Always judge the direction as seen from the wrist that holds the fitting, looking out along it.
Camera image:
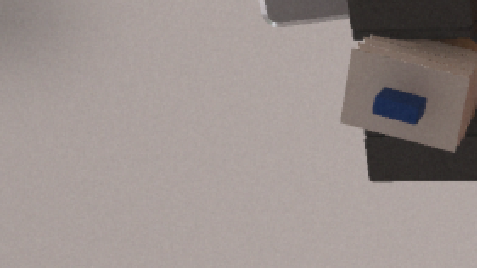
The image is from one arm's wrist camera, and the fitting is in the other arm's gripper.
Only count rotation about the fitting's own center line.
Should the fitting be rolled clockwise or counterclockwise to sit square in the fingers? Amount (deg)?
Clockwise, 16°
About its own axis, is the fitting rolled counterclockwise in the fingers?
Yes
